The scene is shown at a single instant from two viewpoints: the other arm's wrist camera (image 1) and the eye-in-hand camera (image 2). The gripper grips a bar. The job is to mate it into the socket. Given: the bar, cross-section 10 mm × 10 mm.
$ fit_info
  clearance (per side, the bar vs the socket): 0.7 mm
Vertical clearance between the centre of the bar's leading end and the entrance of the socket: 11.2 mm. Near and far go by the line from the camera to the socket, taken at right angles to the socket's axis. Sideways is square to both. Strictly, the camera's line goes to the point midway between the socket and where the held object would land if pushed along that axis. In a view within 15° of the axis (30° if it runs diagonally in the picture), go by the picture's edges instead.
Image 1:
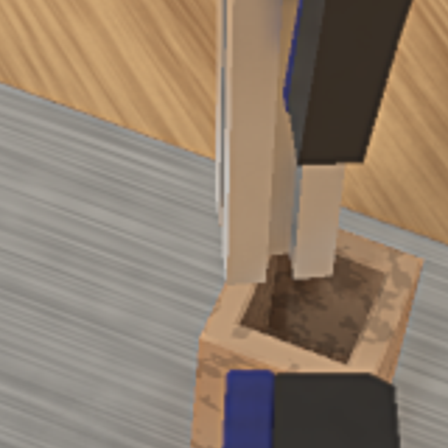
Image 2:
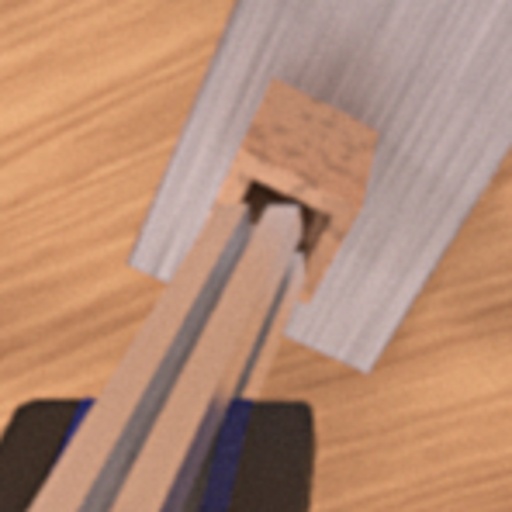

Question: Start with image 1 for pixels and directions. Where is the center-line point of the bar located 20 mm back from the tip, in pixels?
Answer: (280, 122)
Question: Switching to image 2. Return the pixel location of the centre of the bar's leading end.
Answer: (262, 241)
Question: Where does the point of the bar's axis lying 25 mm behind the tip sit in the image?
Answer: (208, 350)
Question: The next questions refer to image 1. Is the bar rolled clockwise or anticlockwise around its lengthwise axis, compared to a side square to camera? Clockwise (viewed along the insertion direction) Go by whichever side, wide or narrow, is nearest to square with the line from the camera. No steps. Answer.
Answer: Anticlockwise
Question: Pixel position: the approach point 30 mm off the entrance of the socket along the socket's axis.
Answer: (343, 124)
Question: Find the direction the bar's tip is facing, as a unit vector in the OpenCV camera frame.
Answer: [-0.03, 0.45, 0.89]
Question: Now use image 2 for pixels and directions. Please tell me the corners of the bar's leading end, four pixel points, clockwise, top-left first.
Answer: (217, 203), (299, 206), (304, 279), (226, 275)
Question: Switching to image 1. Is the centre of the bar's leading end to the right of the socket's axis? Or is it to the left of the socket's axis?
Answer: Left
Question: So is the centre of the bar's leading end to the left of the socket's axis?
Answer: Yes
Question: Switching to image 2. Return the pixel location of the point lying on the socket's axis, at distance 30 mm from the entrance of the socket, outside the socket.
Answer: (229, 362)
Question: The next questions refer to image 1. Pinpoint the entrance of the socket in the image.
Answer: (313, 296)
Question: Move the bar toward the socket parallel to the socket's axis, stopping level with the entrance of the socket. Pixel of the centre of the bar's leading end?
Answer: (265, 293)
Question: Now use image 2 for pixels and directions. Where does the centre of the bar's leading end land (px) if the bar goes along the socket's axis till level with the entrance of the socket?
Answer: (277, 200)
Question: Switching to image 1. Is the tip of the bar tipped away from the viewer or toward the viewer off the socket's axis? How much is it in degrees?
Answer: Away, 3°
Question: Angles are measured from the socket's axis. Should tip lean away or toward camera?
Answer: toward
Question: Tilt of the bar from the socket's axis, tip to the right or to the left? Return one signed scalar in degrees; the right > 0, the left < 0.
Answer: +2
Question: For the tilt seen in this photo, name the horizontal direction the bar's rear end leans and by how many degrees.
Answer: Left, 2°
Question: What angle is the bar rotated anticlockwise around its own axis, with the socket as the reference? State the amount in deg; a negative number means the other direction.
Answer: +28
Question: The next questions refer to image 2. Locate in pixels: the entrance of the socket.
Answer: (274, 232)
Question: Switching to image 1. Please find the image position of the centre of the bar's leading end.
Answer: (273, 234)
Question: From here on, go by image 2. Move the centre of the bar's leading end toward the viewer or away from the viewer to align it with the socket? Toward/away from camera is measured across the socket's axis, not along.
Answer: Away
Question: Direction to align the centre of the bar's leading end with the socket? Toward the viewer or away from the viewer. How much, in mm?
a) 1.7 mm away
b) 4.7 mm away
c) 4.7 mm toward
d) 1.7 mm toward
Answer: b
